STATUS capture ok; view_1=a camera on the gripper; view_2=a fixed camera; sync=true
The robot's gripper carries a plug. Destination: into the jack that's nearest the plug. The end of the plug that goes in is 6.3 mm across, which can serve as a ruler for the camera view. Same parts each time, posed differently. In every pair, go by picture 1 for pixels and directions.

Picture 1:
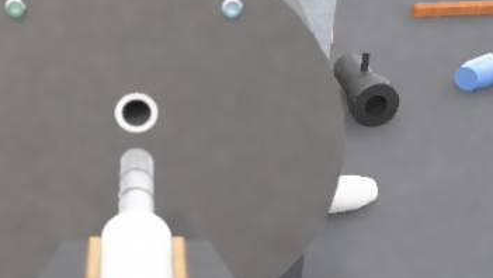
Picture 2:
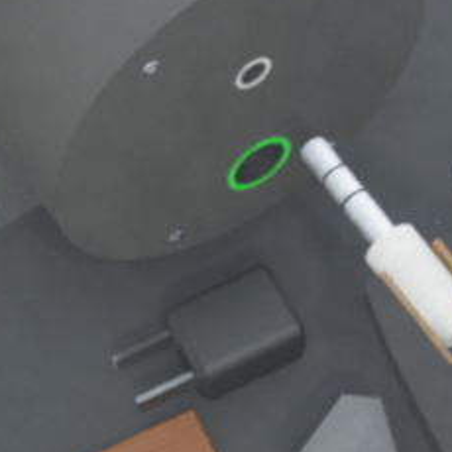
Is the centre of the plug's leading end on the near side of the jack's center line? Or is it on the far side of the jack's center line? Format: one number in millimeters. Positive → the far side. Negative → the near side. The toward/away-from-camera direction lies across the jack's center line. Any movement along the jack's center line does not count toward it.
0.0

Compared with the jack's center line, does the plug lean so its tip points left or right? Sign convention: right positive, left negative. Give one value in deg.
0.0

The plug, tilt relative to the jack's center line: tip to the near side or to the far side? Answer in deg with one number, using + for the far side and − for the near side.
0.0

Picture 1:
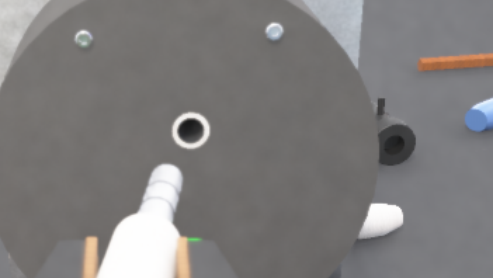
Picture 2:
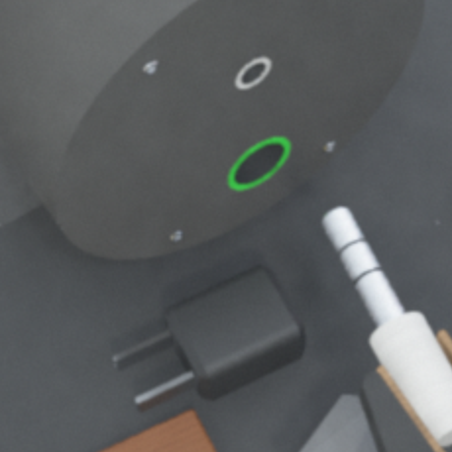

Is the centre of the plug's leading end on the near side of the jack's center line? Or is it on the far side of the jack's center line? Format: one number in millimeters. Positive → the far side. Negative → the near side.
-6.9

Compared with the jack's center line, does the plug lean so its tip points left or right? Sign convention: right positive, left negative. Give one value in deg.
9.1

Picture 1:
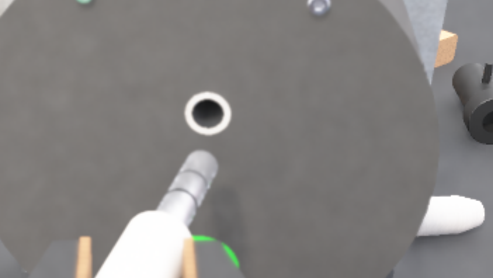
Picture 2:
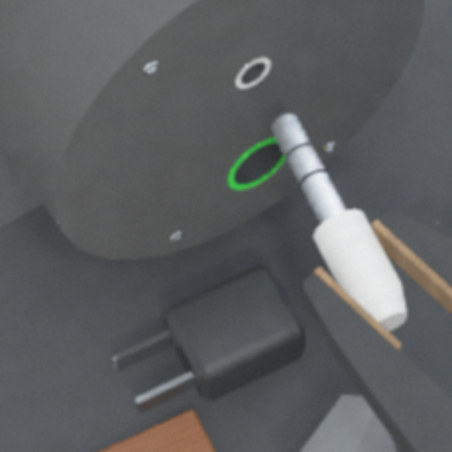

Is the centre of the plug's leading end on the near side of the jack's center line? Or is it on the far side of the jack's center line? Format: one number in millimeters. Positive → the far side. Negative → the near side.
5.5

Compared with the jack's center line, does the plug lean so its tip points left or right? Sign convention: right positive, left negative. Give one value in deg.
9.3

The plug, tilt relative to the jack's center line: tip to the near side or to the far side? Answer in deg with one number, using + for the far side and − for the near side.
-1.6

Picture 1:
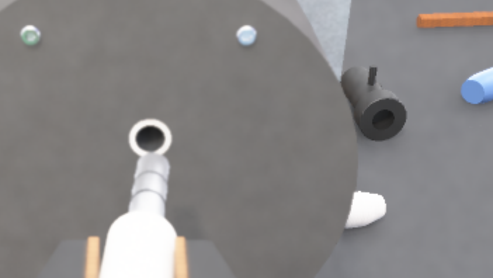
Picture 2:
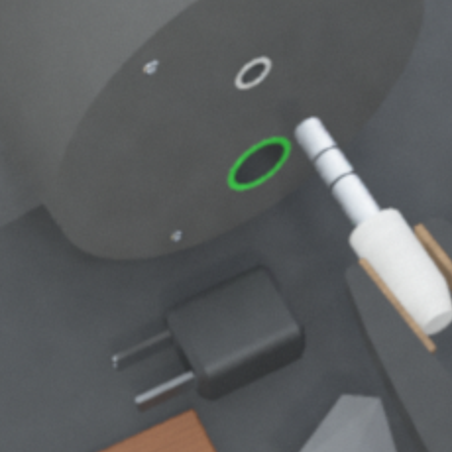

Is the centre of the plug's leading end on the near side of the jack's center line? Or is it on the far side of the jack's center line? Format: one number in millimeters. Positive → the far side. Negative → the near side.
-4.3

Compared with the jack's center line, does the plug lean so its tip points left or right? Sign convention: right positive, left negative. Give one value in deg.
4.6

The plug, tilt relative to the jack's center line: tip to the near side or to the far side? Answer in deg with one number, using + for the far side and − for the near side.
1.4
